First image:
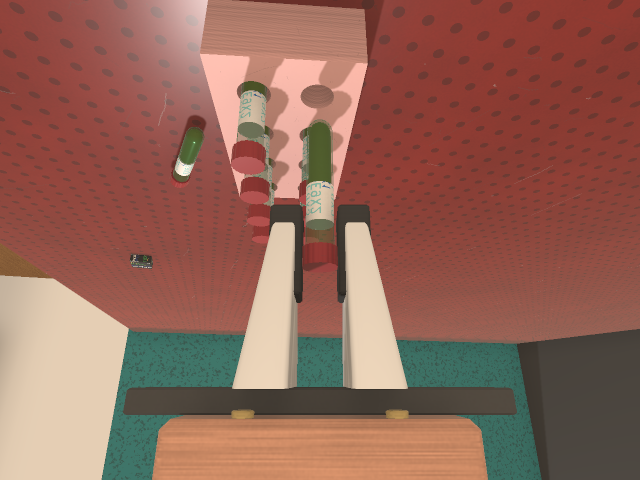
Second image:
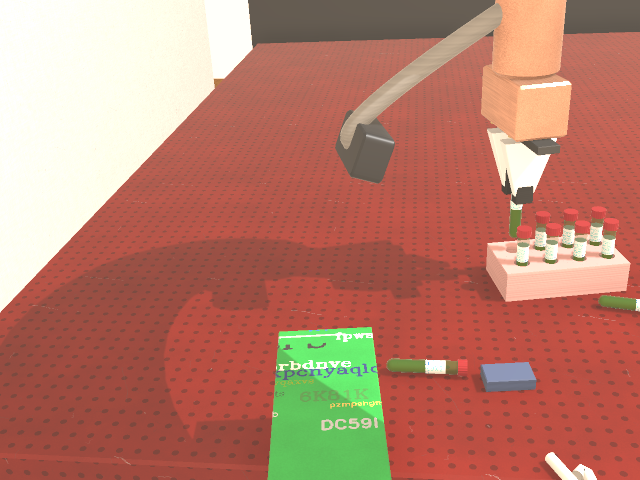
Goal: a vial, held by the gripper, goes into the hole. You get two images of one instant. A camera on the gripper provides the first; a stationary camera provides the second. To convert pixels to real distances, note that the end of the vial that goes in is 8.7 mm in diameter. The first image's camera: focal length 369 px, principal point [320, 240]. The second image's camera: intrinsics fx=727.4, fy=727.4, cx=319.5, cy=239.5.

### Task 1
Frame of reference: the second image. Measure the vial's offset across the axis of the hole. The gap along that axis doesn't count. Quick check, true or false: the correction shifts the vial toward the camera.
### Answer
True
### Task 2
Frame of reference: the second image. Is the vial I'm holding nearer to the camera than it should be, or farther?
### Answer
It's farther than it should be.
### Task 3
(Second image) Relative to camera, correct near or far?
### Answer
Near
